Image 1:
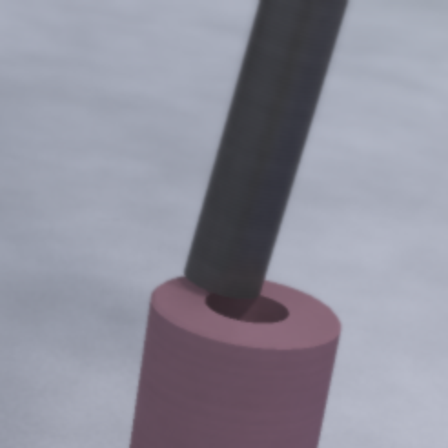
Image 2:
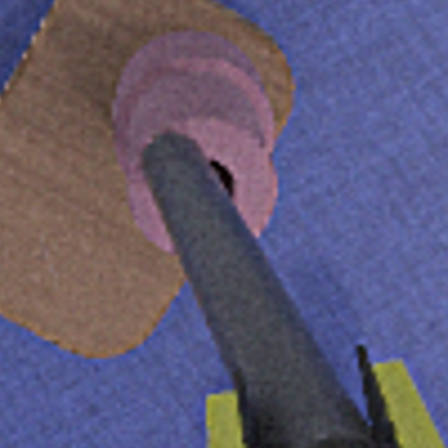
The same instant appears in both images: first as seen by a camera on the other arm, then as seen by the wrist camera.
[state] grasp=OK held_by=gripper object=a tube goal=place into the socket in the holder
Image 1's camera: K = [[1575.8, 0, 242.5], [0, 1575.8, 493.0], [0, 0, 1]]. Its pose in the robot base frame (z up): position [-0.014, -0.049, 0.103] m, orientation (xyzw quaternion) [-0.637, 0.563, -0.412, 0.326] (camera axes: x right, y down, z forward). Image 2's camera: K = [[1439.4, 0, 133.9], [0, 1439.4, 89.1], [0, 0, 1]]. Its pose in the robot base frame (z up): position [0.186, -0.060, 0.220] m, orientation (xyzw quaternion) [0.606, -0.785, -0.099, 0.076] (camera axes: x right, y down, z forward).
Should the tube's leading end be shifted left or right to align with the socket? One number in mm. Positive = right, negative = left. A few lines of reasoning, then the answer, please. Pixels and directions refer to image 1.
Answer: Leading end at [222, 281], socket at [247, 306]
Gap along the axis ≈ 0.6 mm
Pushed straight in, it lands at [221, 287]
Its miss has a component of 28.5 px left
Scale that way ≈ 10.31 px/mm
Offset = 28.5 / 10.31 = 2.8 mm
Answer: 2.8
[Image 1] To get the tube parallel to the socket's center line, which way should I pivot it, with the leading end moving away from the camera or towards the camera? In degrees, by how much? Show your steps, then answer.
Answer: If it were straight, the tube would be seen about 71° from end-on
It's seen about 71° from end-on
Its back end leans 71 - 71 = 0°
Answer: 0°
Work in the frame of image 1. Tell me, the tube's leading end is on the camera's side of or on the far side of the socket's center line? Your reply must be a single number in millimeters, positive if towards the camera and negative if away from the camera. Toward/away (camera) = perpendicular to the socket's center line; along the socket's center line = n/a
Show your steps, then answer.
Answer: Image 1: leading end at [222, 281], socket at [247, 306]
Image 2: leading end at [173, 164], socket at [202, 190]
Let g be the gap along the axis, d the offset away from image 1's camera, and s the offset to the right in image 1
s ≈ -2.8 mm
In image 1 it looks 2.0 mm out along the axis: 0.94 g + 0.34 d = 2.0
In image 2 it looks -3.6 mm out along the axis: 0.32 g - 0.94 d - 0.08 s = -3.6
Solving: g = 0.6 mm, d = 4.3 mm
Answer: -4.3
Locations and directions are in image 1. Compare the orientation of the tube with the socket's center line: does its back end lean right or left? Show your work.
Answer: Leading end at [222, 281]
20 mm back along its center line: [279, 83]
If it were straight, that would be at [255, 77]
The difference has a component of 25.1 px right
At about 10.83 px/mm, that's 25.1 / 10.83 = 2.3 mm
Its back end leans asin(2.3 / 20) = 7° that way, so its leading end points left
Answer: right
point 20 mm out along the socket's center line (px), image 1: [282, 99]
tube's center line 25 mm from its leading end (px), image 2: [205, 228]
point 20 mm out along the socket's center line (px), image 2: [210, 247]
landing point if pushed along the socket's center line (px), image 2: [172, 162]
